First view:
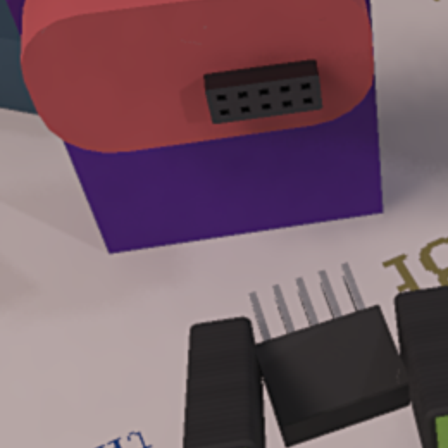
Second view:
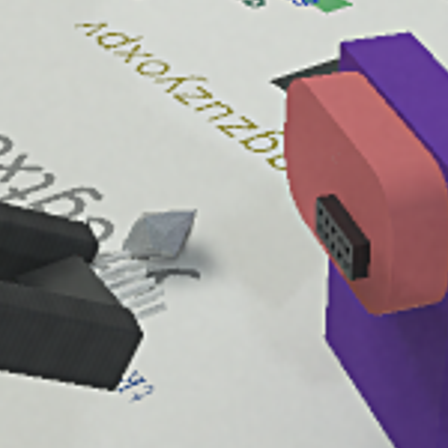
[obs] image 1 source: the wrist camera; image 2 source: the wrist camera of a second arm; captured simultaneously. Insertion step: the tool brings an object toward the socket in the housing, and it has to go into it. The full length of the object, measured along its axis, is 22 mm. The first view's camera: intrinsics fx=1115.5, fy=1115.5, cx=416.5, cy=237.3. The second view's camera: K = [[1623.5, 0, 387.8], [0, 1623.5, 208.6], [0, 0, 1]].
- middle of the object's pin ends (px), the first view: [299, 285]
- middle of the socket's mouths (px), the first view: [265, 100]
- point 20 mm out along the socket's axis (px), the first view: [277, 192]
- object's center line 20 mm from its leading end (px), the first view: [343, 403]
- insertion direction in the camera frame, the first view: [-0.18, -0.79, 0.58]
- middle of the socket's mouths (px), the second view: [333, 238]
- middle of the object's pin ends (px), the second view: [146, 279]
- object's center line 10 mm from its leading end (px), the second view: [97, 298]
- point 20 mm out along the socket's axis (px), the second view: [235, 257]
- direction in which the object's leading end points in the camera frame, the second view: [0.83, -0.33, 0.45]
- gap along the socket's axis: 38 mm
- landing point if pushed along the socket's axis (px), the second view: [335, 242]
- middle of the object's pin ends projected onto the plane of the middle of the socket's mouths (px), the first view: [273, 99]
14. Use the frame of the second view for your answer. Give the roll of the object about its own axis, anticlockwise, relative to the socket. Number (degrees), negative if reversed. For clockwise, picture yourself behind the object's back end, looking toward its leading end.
0
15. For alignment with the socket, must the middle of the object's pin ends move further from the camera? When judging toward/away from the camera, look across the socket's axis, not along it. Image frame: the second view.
yes
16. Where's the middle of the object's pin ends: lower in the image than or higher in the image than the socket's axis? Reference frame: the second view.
lower
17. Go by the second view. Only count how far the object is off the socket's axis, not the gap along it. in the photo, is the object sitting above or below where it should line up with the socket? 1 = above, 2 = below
2
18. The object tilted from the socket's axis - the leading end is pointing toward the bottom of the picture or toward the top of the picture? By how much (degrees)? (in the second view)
up, 10°
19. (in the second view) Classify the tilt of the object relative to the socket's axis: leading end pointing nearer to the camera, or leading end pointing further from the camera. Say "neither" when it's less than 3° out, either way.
further
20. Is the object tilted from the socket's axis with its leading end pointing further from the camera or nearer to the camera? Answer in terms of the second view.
further
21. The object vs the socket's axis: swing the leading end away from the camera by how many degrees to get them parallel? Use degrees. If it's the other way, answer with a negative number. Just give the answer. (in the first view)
4
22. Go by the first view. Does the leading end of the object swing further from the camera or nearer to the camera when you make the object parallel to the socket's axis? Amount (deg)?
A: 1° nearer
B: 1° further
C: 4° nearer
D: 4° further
D
